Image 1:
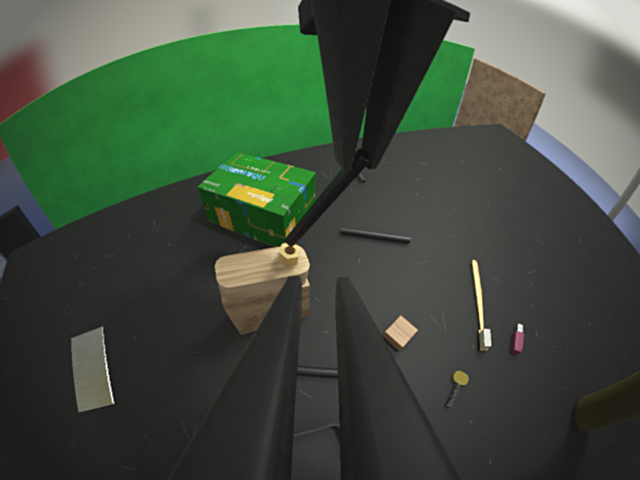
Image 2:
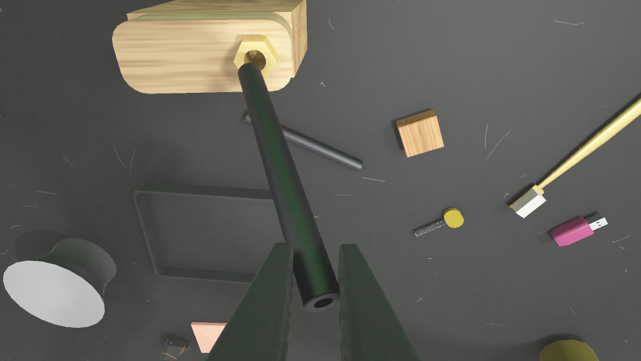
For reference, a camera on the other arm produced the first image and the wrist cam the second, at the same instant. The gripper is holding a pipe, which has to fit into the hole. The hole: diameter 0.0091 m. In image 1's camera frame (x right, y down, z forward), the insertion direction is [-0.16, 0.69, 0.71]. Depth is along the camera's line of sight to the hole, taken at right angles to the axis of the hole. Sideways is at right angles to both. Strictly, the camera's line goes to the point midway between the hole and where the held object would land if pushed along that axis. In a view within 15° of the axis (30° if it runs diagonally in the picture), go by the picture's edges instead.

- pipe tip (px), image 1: (290, 241)
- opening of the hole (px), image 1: (290, 250)
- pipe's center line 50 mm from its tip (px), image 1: (322, 203)
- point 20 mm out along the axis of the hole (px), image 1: (291, 232)
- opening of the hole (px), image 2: (254, 61)
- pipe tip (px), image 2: (249, 73)
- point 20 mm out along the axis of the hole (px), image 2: (249, 75)
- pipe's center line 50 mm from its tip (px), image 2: (278, 163)
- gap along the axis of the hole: 13 mm
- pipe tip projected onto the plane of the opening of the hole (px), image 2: (253, 64)
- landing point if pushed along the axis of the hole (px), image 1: (289, 251)

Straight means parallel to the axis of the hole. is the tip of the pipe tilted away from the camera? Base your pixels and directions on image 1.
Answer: yes

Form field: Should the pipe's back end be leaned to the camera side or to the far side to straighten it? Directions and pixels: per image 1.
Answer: The back end should be leaned 10° to the far side.

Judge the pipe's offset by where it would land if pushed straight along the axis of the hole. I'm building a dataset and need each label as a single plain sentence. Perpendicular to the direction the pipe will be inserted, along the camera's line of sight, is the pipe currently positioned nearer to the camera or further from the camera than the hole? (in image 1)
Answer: It is positioned nearer to the camera.

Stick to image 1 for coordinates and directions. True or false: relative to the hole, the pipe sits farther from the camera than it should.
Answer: False

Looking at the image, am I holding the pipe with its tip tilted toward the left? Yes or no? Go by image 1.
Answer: Yes
